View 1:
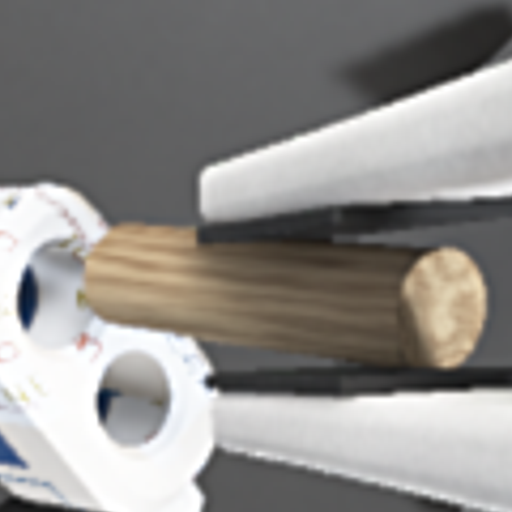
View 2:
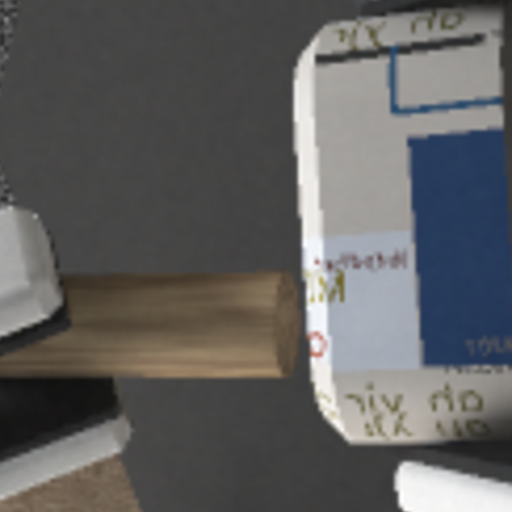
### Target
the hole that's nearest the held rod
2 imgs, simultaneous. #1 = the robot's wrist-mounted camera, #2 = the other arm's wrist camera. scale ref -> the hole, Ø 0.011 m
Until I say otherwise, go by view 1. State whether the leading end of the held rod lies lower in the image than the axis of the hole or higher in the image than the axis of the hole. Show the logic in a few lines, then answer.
Tip at (124, 275), hole at (63, 299)
Gap along the axis ≈ 5.4 mm
Pushed straight in, it lands at (87, 275)
Its miss has a component of 25.0 px up in the image
Scale that way ≈ 9.46 px/mm
Offset = 25.0 / 9.46 = 2.6 mm
=> Higher
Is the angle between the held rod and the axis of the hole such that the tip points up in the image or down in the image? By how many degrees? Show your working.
Tip at (124, 275)
30 mm back along its center line: (364, 303)
If it were straight, that would be at (363, 279)
The difference has a component of 23.8 px down in the image
At about 11.22 px/mm, that's 23.8 / 11.22 = 2.1 mm
Its rear end leans asin(2.1 / 30) = 4° that way, so its tip points up in the image
=> 4 degrees up
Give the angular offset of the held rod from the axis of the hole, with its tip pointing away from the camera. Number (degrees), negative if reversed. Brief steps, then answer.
If it were straight, the held rod would be seen about 43° from end-on
It's seen about 43° from end-on
Its rear end leans 43 - 43 = 0°
=> 0
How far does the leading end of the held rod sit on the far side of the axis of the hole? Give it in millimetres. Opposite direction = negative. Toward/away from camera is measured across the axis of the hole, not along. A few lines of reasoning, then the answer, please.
View 1: tip at (124, 275), hole at (63, 299)
View 2: tip at (286, 325), hole at (331, 329)
Let g be the gap along the axis, d the offset away from view 1's camera, and s the offset downward in view 1
s ≈ -2.6 mm
In view 1 it looks 5.9 mm out along the axis: 0.65 g + 0.76 d + 0.01 s = 5.9
In view 2 it looks 4.2 mm out along the axis: 0.97 g - 0.17 d + 0.19 s = 4.2
Solving: g = 5.4 mm, d = 3.2 mm
=> 3.2
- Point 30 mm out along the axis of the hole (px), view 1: (287, 306)
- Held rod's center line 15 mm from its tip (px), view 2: (140, 325)
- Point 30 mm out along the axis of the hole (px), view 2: (42, 344)
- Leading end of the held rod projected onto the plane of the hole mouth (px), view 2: (342, 322)
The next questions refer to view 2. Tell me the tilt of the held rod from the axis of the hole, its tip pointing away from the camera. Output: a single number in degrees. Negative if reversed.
3
